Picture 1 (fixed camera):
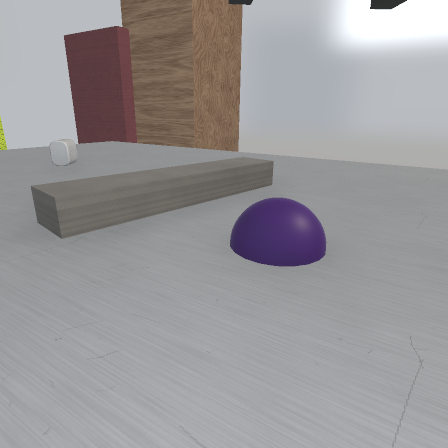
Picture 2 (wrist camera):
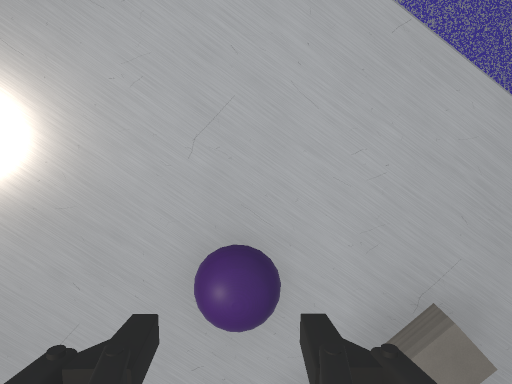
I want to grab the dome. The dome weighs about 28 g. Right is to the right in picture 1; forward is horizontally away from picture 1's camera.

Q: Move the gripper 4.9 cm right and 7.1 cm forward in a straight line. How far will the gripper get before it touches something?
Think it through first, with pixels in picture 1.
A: Path of the gripper's tip: (315, 2) to (364, 43)
Height above the table: 11.3 cm to 11.3 cm
Nothing is in the way.
Answer: All the way
